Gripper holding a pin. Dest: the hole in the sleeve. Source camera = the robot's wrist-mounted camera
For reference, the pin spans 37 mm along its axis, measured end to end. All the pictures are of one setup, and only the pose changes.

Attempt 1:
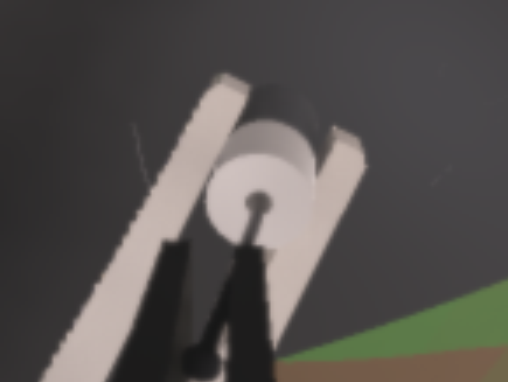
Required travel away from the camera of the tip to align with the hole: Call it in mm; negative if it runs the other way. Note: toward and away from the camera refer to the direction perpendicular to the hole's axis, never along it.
1.1
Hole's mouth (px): (259, 203)
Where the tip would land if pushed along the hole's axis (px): (262, 197)

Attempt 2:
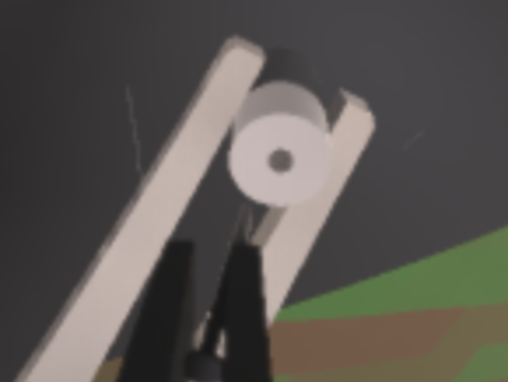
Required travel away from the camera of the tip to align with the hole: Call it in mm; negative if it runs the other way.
-1.2
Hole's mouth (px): (280, 161)
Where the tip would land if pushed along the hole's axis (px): (251, 167)

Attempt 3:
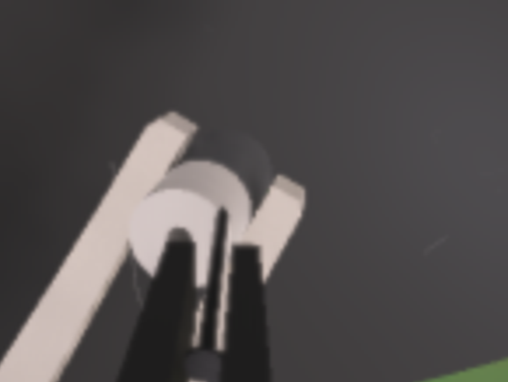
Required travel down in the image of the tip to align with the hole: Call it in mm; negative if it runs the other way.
5.8
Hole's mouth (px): (179, 239)
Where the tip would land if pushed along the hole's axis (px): (223, 206)

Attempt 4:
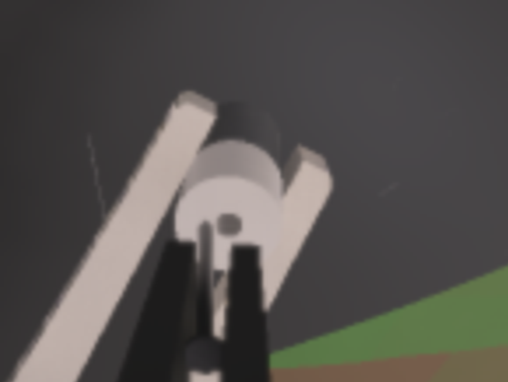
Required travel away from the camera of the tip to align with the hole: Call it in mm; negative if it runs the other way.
1.3
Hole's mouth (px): (228, 225)
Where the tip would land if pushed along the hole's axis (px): (206, 214)

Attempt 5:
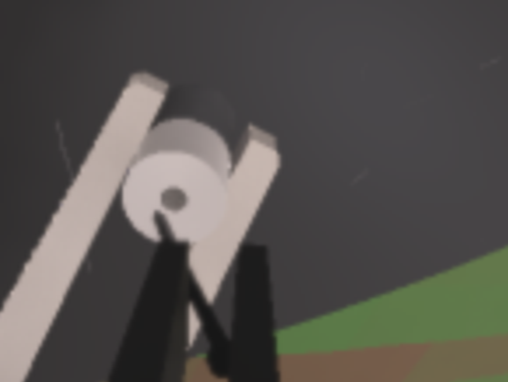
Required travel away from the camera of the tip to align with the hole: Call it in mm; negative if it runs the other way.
1.4
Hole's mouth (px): (173, 199)
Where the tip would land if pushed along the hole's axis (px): (161, 187)

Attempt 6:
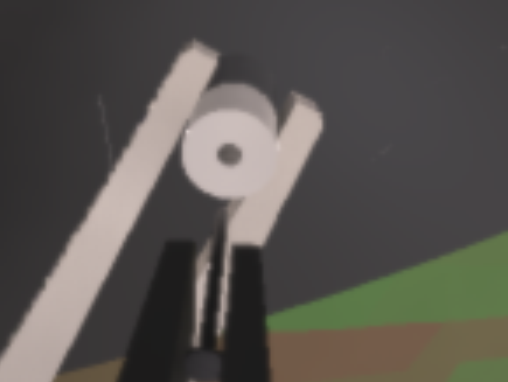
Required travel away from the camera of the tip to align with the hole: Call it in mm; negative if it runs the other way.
0.1
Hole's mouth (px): (229, 155)
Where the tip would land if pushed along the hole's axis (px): (229, 154)
